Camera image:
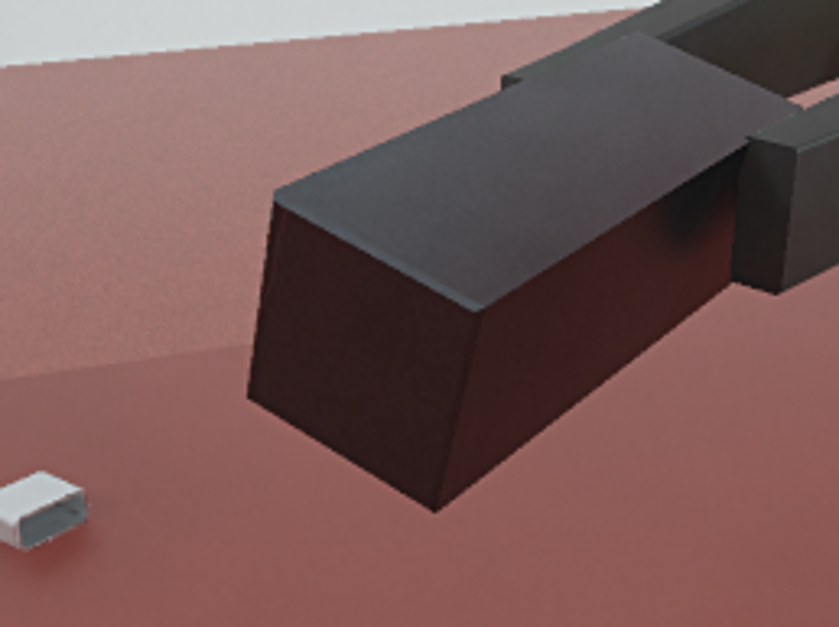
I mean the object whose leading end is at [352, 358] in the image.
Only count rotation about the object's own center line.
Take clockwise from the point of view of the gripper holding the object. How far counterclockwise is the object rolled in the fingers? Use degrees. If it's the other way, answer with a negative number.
13
